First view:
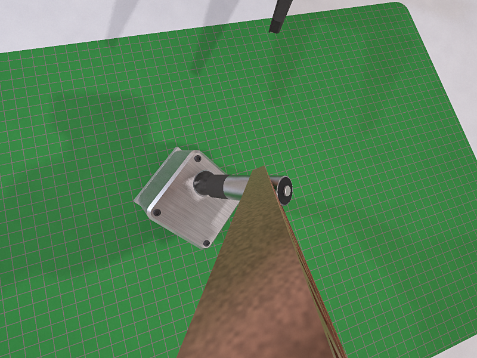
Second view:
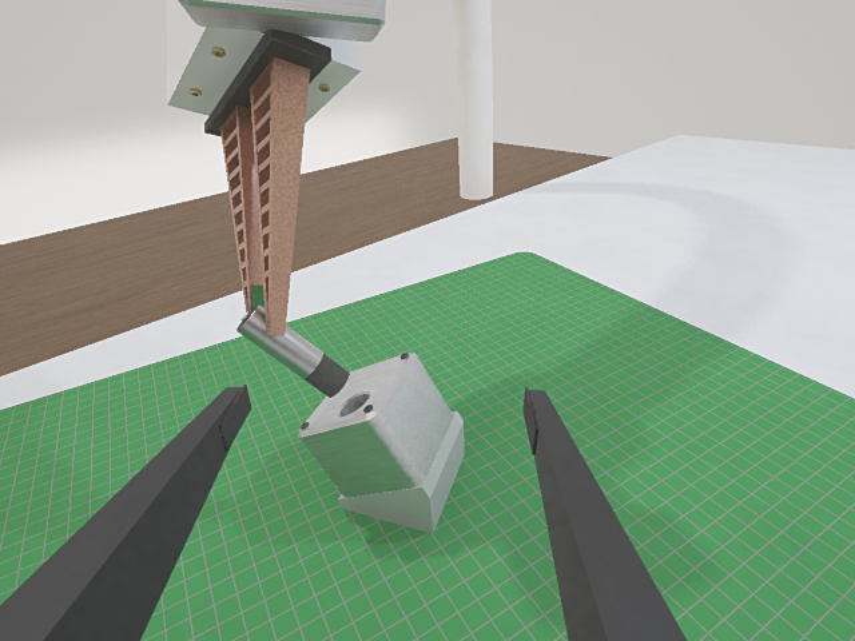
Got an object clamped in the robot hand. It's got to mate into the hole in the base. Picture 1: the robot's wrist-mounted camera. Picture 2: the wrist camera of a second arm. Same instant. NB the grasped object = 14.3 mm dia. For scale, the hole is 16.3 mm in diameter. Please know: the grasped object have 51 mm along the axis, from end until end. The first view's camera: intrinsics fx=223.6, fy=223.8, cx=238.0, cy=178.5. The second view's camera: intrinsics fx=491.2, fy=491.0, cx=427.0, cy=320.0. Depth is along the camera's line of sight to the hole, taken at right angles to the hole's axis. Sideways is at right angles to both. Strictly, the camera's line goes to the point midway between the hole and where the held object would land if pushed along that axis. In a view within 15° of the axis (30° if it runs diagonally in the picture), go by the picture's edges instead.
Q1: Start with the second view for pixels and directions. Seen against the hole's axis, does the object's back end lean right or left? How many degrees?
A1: Left, 18 deg
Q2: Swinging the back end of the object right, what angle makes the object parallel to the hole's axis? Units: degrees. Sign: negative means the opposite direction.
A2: 18
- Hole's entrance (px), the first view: (206, 183)
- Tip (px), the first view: (214, 185)
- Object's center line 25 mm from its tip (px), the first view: (245, 188)
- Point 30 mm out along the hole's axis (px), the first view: (227, 190)
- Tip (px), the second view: (339, 385)
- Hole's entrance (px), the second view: (353, 403)
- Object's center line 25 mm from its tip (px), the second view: (295, 352)
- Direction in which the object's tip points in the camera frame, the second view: [0.70, 0.61, 0.36]
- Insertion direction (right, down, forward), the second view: [0.49, 0.82, 0.29]
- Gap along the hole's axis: 11 mm
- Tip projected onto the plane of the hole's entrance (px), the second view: (352, 404)
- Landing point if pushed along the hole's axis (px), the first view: (207, 183)
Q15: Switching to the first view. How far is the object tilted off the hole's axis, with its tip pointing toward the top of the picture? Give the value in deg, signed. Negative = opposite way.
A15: -9
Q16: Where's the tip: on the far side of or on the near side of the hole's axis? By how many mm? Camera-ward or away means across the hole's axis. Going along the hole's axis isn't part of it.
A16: Far side, 1 mm
